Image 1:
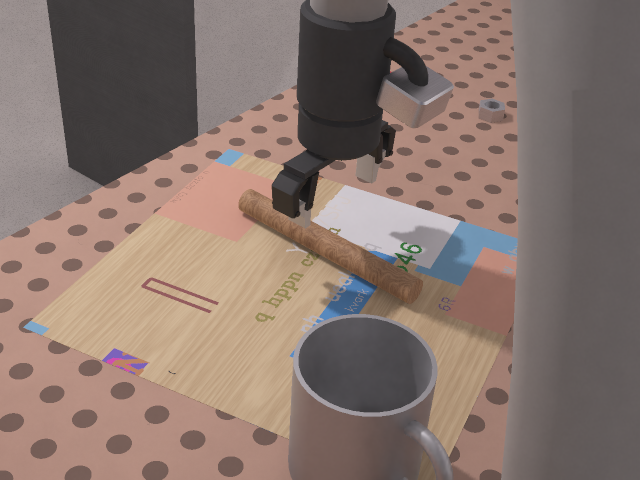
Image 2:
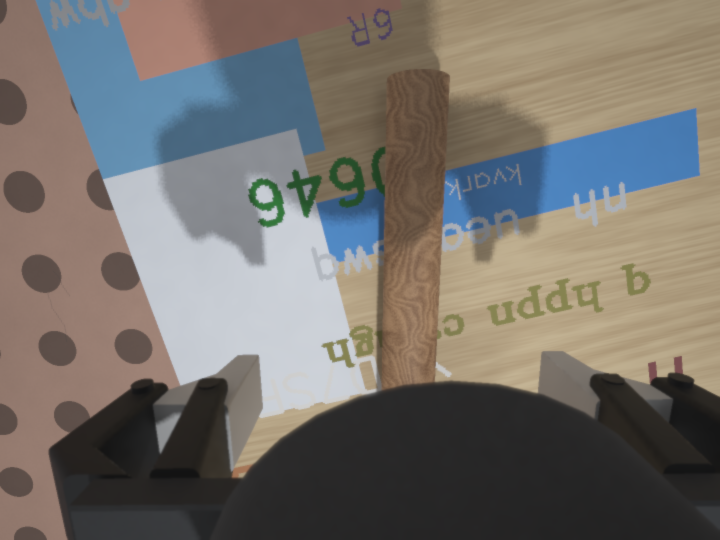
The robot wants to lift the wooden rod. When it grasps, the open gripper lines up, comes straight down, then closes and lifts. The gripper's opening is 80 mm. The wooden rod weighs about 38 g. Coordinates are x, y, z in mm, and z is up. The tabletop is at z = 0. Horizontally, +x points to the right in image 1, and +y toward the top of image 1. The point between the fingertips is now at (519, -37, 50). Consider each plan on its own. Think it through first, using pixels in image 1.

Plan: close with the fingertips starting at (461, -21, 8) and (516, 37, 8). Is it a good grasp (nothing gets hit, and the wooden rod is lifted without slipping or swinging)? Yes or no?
Open fingertips: (262, 227) and (326, 191)
Their height above the table: 8 mm
Way in: clear.
The fingers overlap it by 14 mm from their tips.
Width at the pads: 21 mm
Once gripped, the pads press on it head-on.
Weight: about 38 g
Center of mass: (325, 243), 55 mm horizontally from the middle of where it's gripped
The pads can hold that.
Answer: Yes

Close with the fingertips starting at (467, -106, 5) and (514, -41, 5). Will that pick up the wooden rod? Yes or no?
Open fingertips: (264, 295) and (325, 247)
Their height above the table: 5 mm
Way in: a finger hits the wooden rod at (318, 228).
Answer: No
